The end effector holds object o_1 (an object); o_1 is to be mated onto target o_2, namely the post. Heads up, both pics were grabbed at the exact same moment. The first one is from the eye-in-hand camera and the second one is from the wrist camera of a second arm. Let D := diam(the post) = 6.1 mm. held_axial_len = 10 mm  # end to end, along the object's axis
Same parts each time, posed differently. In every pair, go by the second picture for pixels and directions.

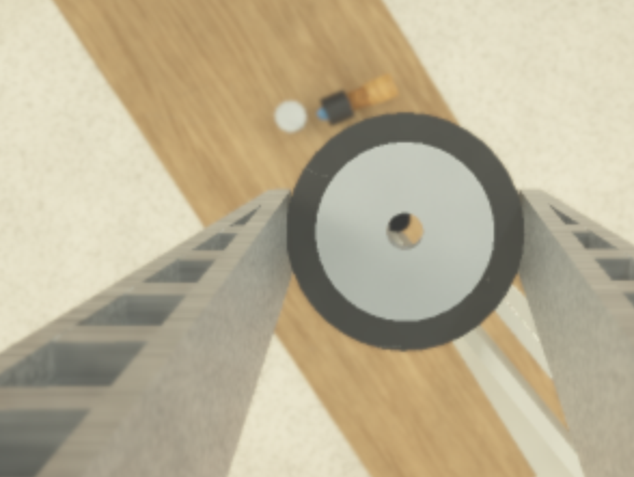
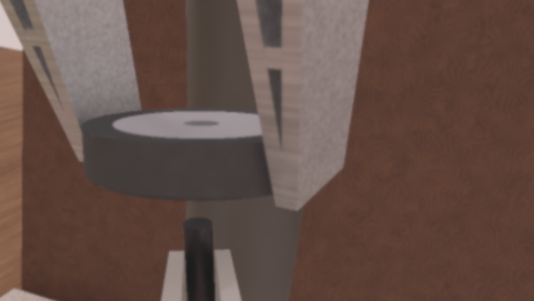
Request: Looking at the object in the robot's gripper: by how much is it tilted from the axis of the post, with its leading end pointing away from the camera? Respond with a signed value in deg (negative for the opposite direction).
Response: -5.8

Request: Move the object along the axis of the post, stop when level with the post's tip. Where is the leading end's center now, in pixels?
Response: [204, 225]

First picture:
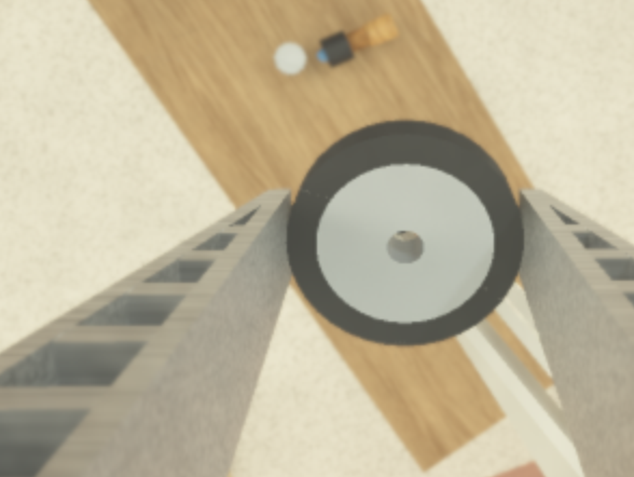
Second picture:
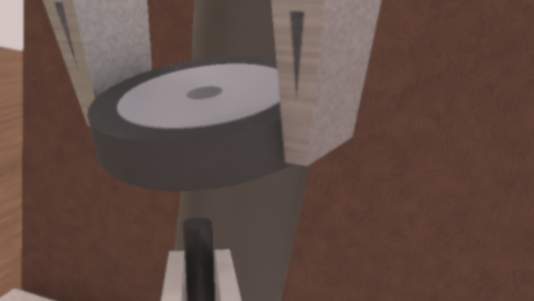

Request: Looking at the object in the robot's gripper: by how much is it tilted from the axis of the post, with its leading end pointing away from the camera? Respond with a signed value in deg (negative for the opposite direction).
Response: 7.1

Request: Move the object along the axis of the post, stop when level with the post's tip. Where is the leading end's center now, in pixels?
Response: [215, 217]

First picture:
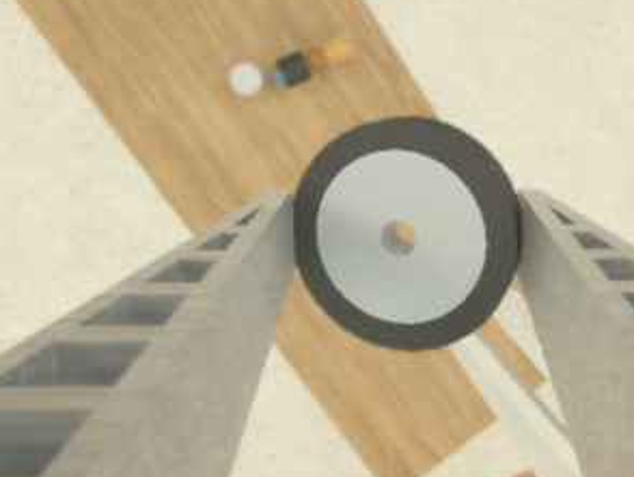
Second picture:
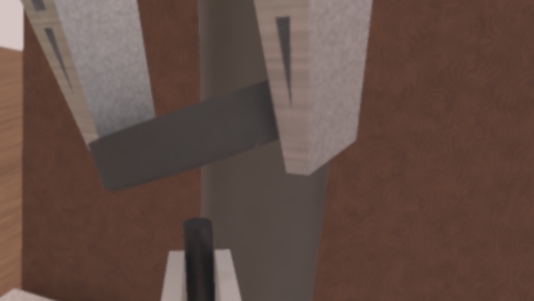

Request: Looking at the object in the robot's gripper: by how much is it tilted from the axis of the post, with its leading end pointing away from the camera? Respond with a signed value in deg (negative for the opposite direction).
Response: -14.7

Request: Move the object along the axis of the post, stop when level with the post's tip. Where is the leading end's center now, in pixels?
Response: [221, 229]

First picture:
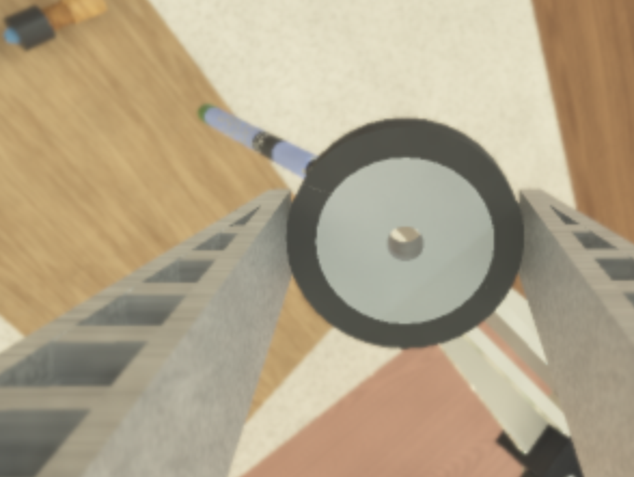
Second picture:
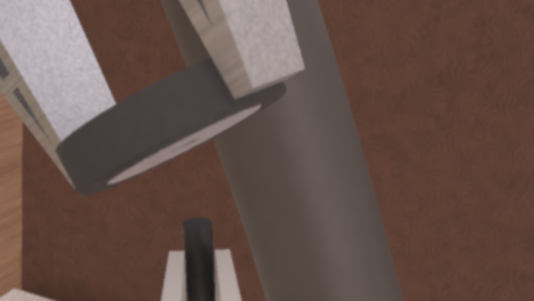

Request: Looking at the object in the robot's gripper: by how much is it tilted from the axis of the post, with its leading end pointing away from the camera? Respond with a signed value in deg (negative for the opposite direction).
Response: -20.1

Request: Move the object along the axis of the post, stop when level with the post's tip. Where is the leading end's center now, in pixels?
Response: [189, 224]

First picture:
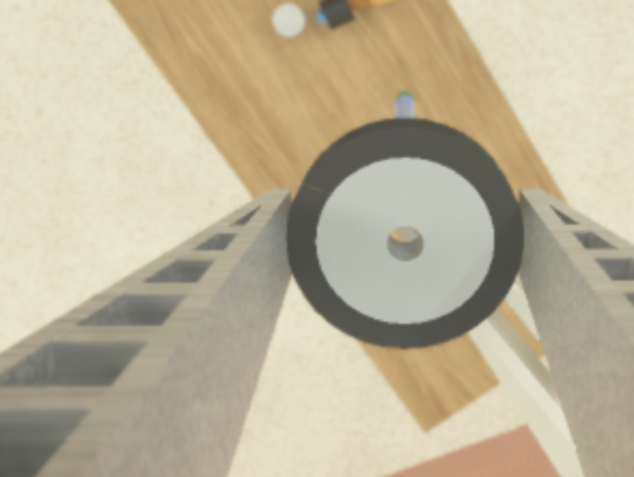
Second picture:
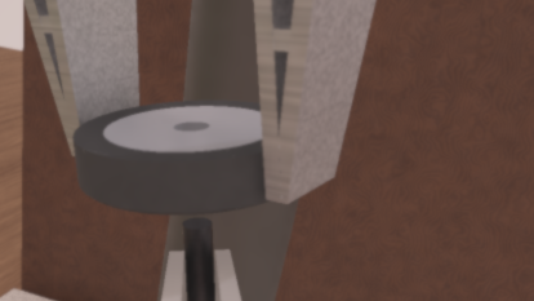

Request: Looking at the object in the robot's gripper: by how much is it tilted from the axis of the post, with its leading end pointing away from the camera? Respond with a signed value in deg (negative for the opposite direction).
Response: 0.0

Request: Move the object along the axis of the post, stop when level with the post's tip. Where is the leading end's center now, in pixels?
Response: [197, 223]

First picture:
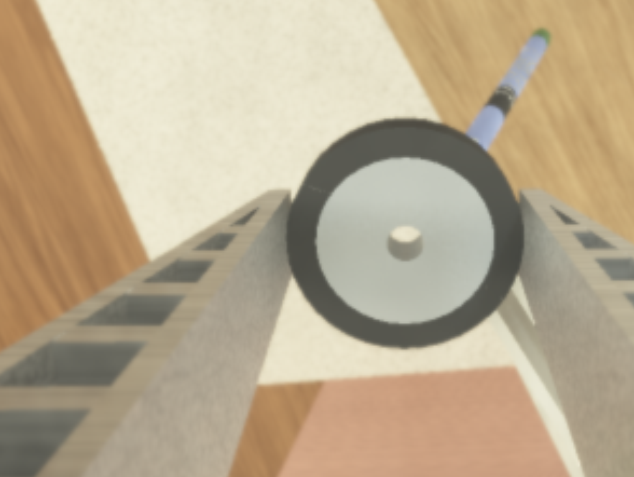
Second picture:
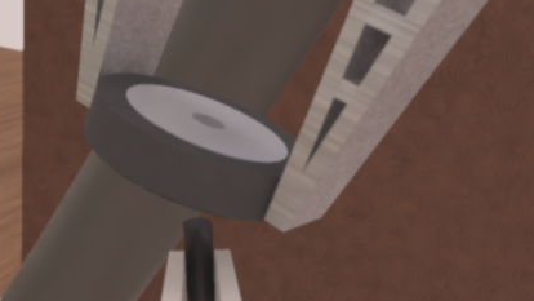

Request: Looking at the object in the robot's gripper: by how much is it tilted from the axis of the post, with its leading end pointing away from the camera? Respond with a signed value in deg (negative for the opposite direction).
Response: 3.7

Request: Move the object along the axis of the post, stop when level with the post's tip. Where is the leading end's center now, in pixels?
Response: [195, 217]
